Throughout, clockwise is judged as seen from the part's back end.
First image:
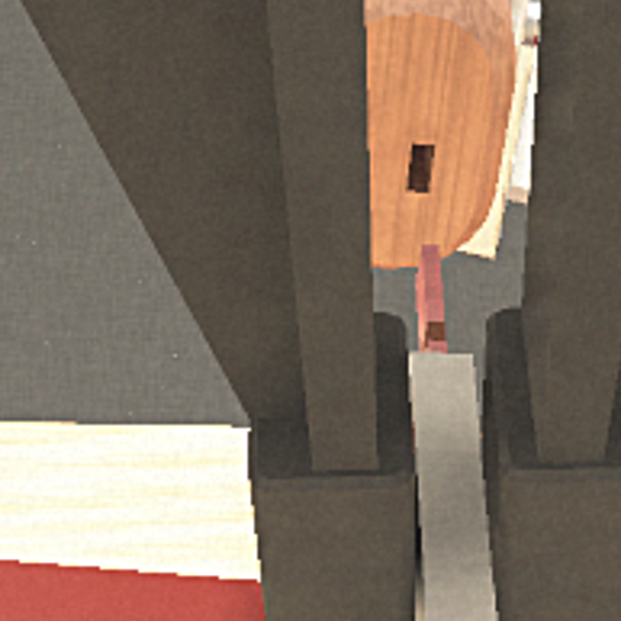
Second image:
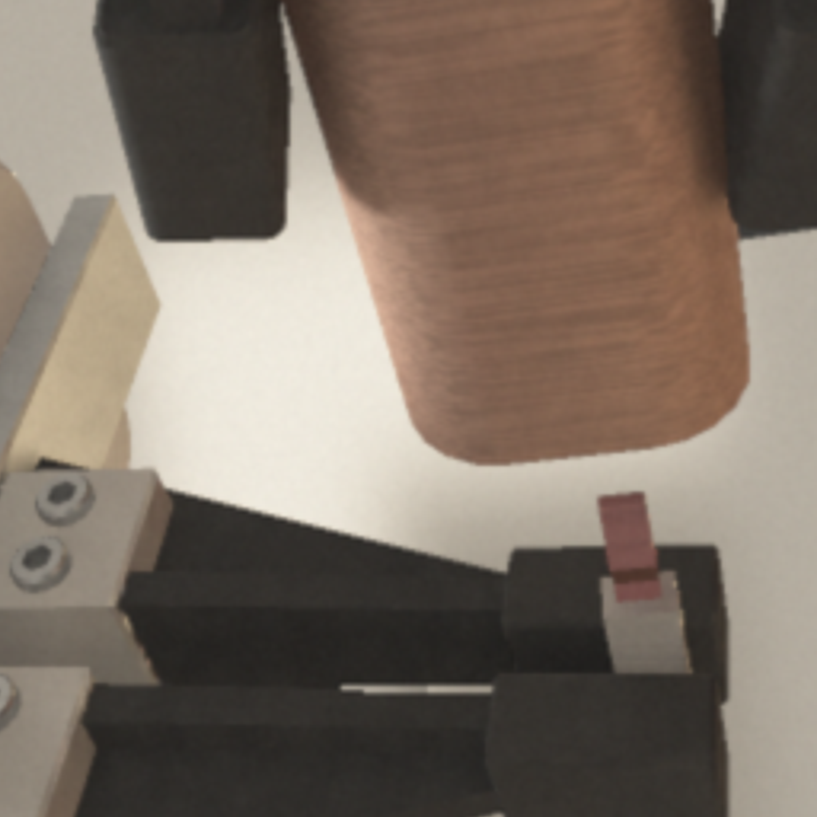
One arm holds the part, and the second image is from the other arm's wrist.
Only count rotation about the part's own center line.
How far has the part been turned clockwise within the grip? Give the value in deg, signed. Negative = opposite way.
6
